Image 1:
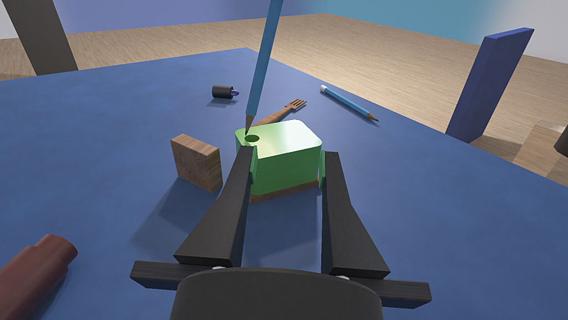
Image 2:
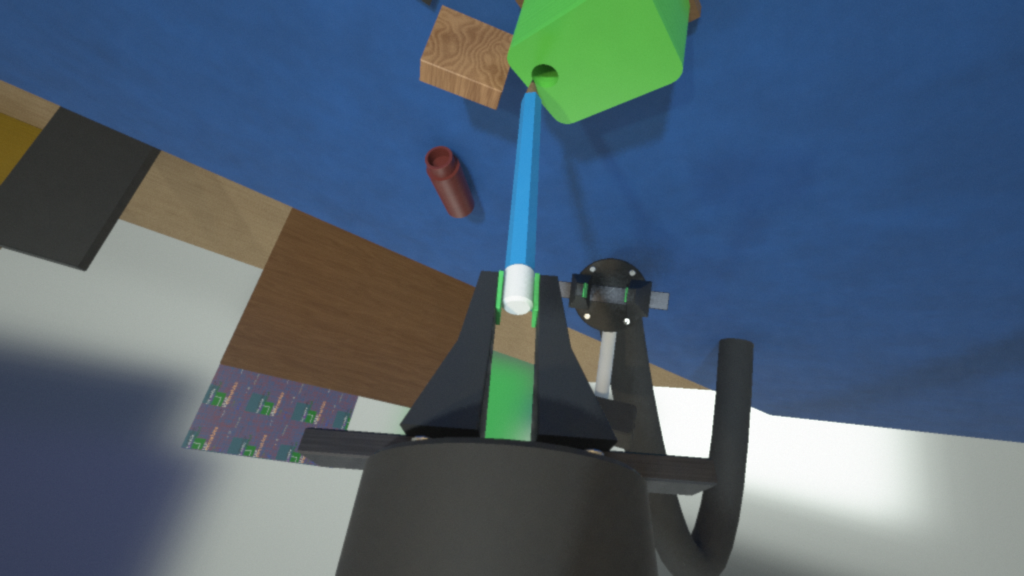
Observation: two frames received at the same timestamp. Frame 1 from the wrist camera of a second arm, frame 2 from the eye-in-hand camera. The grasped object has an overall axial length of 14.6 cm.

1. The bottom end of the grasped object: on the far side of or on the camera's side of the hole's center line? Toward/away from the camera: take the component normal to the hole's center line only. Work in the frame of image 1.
Far side
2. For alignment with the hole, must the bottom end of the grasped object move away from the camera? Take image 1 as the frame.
No
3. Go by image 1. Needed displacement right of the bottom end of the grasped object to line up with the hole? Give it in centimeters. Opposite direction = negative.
0.59
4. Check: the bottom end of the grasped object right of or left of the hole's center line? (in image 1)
Left
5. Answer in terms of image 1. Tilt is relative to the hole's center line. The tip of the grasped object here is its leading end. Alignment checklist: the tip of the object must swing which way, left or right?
right
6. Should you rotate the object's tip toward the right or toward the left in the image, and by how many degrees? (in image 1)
Toward the right, 15°
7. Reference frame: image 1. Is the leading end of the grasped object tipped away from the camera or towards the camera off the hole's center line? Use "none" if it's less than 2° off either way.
Towards
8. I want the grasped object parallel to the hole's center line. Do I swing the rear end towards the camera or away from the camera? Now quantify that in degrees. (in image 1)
13° towards
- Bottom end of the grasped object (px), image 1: [245, 135]
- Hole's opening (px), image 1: [251, 138]
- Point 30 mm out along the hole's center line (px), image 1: [251, 110]
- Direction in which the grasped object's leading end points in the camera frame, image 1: [-0.26, 0.90, 0.34]
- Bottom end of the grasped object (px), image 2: [532, 80]
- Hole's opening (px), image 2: [544, 76]
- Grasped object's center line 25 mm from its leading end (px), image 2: [531, 105]
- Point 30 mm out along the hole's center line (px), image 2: [533, 120]
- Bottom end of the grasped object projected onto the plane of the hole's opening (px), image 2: [534, 76]
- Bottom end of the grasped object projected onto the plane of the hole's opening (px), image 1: [245, 137]
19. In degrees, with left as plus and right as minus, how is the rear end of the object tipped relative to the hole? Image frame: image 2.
-6°
